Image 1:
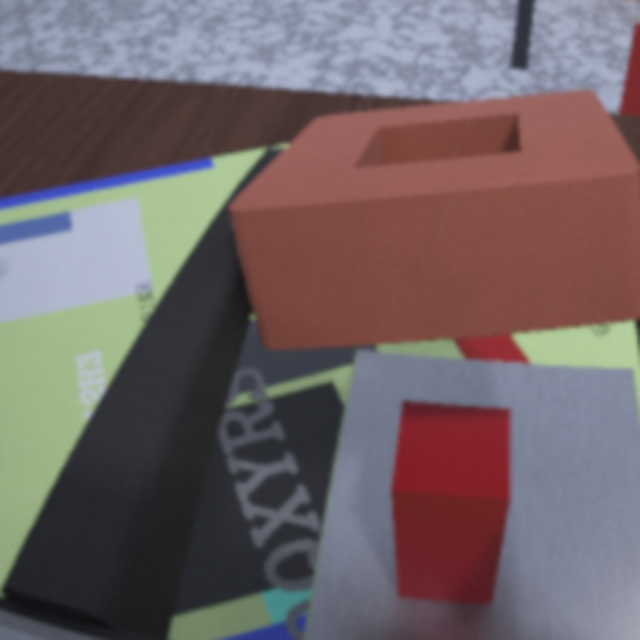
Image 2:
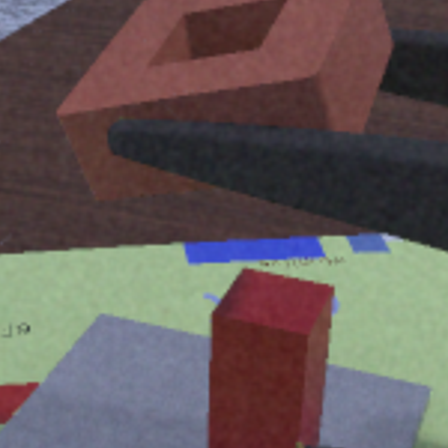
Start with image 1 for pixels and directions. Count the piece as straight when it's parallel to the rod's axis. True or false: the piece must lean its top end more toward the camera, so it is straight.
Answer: True
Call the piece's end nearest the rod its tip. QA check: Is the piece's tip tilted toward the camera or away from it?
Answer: The tip is tilted 17° toward the camera.
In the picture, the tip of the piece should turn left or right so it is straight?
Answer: left
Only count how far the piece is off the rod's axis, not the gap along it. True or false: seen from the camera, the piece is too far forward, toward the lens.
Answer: False
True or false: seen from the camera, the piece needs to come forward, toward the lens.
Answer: True
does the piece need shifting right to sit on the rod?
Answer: yes
